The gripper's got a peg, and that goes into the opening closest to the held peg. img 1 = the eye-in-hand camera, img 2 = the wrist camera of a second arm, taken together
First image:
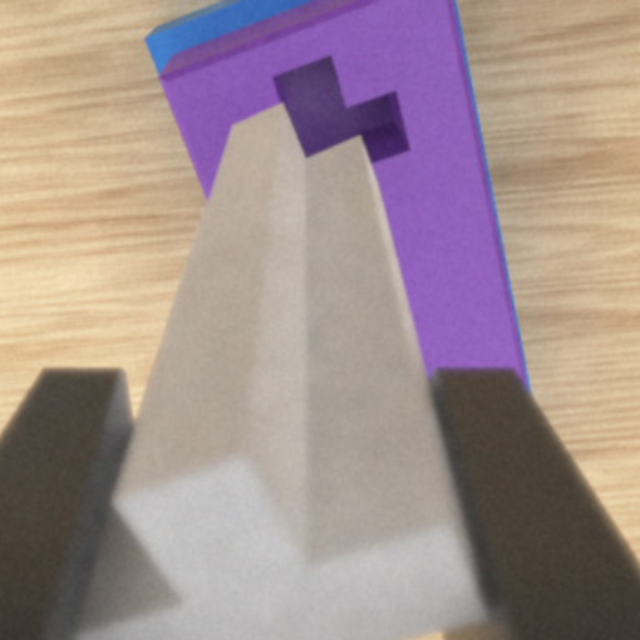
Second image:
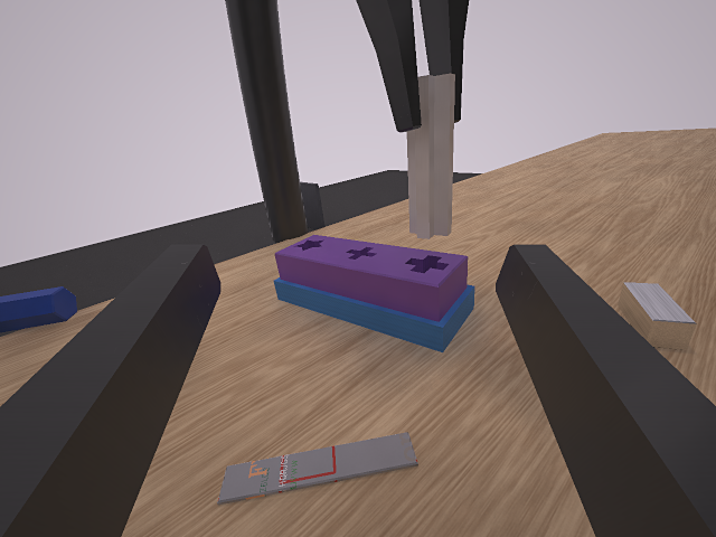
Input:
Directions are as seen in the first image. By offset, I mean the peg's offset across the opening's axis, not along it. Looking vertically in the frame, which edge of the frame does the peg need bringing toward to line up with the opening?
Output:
The top edge

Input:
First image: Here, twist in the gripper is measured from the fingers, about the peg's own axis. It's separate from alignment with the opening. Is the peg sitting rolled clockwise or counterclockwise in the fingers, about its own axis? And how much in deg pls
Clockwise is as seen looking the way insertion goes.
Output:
24 degrees counterclockwise

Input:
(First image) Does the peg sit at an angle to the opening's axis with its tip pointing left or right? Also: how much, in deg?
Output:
2 degrees right

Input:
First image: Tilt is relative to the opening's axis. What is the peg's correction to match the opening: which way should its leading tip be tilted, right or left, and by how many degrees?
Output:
Left, 2 degrees

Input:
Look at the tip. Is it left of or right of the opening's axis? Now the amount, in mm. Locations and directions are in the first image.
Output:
6.2 mm left

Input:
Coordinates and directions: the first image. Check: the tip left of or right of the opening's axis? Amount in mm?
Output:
6.2 mm left

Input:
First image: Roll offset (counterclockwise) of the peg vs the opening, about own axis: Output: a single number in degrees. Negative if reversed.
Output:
5

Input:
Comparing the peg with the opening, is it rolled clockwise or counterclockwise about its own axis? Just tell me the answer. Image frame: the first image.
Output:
Counterclockwise
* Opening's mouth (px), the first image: (325, 148)
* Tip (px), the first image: (291, 194)
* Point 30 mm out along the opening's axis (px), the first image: (336, 201)
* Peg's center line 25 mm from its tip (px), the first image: (288, 254)
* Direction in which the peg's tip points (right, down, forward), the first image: [0.03, -0.56, 0.83]
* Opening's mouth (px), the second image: (426, 263)
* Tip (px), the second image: (430, 232)
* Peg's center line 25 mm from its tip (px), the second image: (430, 194)
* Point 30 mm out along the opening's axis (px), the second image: (425, 220)
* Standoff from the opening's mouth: 19.7 mm
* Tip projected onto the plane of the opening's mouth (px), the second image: (430, 260)
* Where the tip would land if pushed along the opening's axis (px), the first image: (290, 160)

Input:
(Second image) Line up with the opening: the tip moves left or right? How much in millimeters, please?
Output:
2.9 mm left

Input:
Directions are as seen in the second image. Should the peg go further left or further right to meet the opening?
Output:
left

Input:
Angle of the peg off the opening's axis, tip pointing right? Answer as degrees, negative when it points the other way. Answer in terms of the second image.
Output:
-1
